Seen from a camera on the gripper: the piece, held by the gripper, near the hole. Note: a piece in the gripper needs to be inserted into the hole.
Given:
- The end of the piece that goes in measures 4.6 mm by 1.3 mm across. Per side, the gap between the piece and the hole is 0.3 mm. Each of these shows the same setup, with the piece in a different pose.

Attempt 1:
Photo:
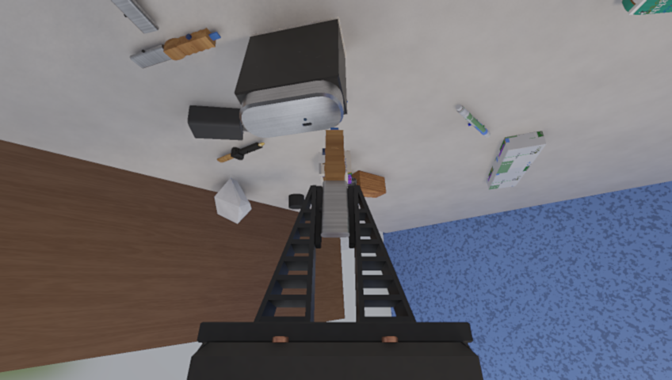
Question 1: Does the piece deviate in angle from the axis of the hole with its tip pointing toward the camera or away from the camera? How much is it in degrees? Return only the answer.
7° away
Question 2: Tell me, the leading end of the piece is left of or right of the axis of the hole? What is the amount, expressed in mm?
15 mm right
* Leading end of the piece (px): (334, 128)
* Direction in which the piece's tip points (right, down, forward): [-0.01, -0.75, 0.66]

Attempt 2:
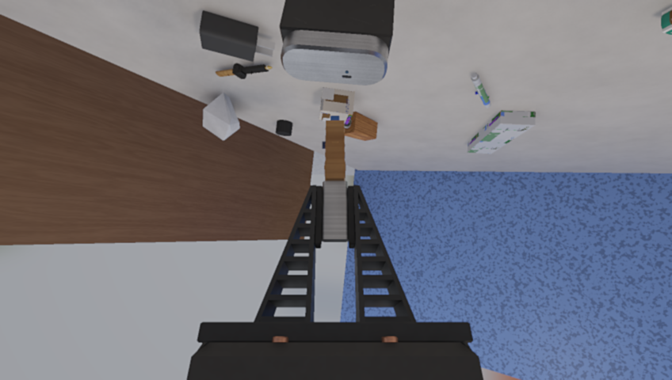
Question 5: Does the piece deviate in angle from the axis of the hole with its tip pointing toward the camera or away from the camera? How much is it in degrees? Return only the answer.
10° away
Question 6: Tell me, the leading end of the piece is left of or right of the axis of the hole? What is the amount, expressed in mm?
4 mm left
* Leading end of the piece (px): (335, 116)
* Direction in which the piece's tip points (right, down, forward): [0.00, -0.87, 0.50]

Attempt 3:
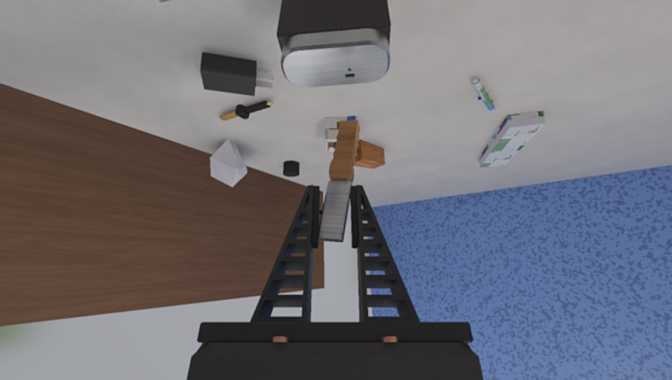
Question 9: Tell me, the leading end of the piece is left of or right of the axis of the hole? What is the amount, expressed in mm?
0 mm
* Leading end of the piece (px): (351, 116)
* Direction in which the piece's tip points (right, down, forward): [0.16, -0.86, 0.48]
